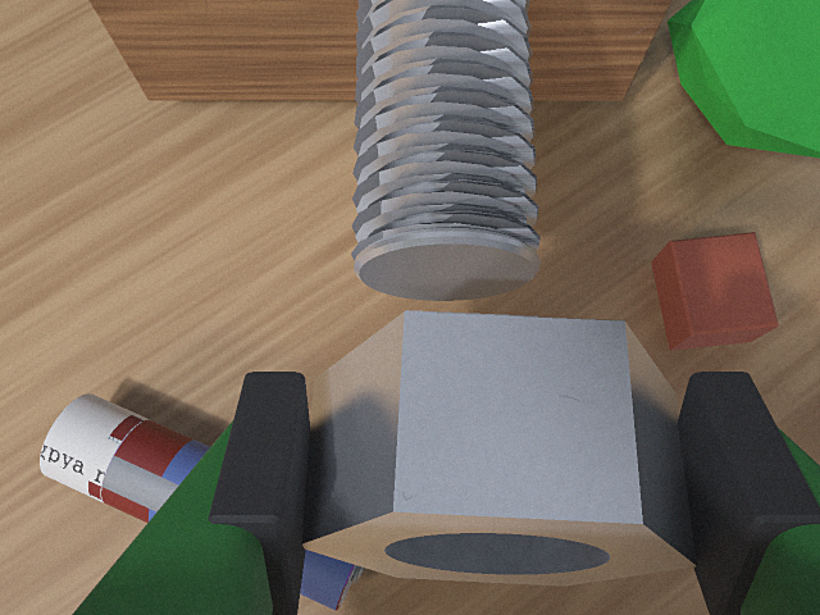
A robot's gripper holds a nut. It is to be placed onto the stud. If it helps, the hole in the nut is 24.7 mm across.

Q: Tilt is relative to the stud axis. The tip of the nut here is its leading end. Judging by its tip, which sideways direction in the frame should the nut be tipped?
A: Left

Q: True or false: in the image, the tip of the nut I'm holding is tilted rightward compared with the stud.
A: True

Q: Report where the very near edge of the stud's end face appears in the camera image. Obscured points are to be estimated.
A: [443, 244]

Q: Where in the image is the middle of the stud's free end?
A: [446, 275]

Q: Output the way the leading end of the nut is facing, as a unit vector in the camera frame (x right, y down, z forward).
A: [0.05, -0.89, 0.46]

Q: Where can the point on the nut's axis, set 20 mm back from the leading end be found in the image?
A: [495, 552]

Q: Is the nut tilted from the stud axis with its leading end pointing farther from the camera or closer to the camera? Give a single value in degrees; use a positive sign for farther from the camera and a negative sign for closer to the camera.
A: 11

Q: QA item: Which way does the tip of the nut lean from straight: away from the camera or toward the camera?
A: The tip leans 11° away from the camera.

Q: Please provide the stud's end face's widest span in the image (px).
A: 176 px

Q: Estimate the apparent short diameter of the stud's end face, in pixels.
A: 57 px

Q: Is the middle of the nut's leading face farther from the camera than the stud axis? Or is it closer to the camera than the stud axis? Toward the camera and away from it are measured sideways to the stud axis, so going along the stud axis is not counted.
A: farther

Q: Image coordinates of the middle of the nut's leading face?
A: [495, 384]

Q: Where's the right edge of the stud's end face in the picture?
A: [534, 273]

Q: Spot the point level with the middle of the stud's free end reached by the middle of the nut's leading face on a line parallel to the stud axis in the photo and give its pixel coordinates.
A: [492, 282]

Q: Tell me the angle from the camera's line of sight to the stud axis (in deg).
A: 71°
